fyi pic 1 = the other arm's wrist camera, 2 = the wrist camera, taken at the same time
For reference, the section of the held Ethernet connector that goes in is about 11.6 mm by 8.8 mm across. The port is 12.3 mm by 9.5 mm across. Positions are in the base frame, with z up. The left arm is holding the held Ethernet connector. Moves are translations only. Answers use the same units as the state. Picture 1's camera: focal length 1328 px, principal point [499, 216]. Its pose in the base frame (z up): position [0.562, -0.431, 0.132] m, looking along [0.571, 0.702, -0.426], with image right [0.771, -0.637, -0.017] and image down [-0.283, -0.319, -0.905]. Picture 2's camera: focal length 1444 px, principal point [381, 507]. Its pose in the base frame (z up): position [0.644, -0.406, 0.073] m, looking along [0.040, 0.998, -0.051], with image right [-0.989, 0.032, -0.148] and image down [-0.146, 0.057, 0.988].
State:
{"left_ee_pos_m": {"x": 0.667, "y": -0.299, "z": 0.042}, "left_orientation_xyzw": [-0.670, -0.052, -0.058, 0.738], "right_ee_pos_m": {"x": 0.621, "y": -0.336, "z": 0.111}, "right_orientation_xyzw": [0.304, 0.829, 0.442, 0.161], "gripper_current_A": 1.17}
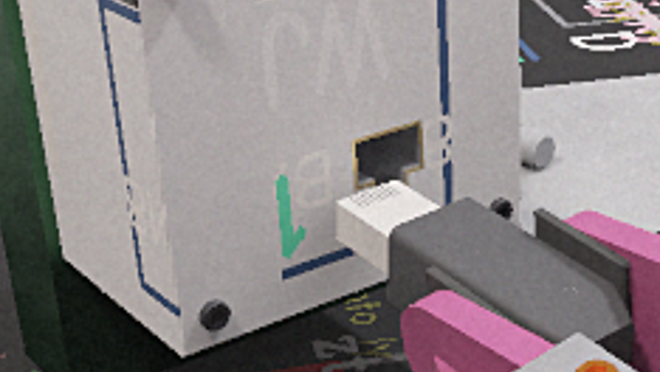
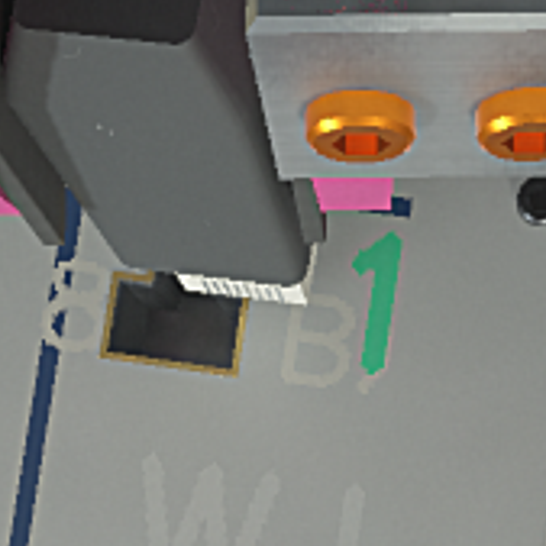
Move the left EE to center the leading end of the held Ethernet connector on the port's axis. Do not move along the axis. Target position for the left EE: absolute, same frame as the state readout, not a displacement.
{"x": 0.674, "y": -0.299, "z": 0.048}
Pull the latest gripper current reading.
1.17 A
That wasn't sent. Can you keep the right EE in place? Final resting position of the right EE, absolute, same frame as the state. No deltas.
{"x": 0.621, "y": -0.336, "z": 0.111}
